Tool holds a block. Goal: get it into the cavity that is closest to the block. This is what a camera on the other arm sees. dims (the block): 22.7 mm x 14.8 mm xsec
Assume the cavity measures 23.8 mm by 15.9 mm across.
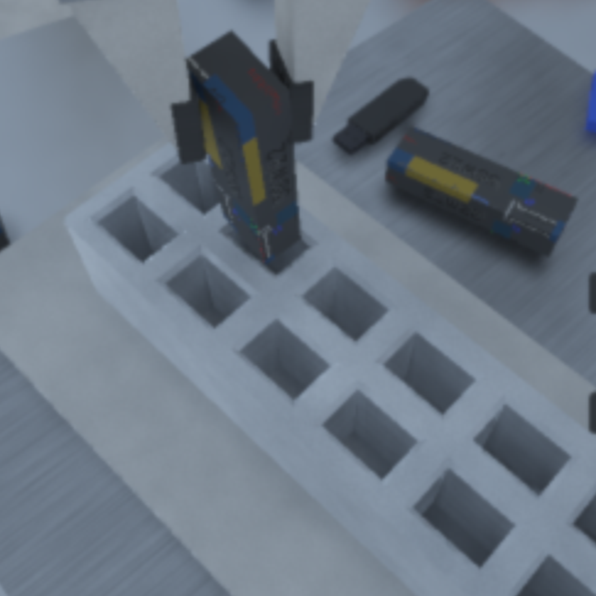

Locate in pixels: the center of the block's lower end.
[262, 227]
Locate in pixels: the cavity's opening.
[268, 237]
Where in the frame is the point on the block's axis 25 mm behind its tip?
[255, 189]
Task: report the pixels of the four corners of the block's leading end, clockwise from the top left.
[223, 216], [259, 191], [301, 238], [265, 265]
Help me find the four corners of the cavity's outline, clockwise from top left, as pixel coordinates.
[225, 230], [260, 203], [310, 243], [276, 272]
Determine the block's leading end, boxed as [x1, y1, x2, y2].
[223, 191, 301, 265]
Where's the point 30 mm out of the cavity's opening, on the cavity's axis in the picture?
[262, 179]
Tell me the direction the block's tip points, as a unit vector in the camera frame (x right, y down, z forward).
[0.00, 0.38, 0.92]
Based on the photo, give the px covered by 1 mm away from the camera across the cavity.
2.5
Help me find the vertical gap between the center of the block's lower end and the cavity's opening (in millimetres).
3
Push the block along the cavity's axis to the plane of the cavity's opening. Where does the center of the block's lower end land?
[262, 233]
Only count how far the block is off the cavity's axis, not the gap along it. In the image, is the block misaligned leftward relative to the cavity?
Yes
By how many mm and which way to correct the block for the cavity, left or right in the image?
2 mm right
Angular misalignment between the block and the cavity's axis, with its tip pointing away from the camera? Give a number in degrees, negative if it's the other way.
8
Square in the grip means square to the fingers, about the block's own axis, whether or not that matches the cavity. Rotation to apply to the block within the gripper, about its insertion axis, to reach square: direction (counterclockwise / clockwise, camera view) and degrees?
clockwise, 23°
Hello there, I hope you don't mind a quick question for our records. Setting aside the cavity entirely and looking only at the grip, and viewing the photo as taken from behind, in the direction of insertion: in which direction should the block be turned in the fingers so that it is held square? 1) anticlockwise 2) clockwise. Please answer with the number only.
2
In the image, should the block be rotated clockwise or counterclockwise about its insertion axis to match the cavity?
counterclockwise
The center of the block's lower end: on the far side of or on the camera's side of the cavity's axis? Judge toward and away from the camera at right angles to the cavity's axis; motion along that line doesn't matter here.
Far side
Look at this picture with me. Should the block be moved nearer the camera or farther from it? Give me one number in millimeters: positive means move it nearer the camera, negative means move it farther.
+2 mm
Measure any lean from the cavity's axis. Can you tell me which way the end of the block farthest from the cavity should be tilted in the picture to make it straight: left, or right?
Right
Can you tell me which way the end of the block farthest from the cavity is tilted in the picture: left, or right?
Left
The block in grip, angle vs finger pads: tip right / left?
Right
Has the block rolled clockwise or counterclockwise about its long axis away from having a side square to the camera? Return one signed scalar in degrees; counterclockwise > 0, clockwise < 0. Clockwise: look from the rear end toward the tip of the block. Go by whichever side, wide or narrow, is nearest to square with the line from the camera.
28
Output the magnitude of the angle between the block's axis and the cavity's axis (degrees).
8
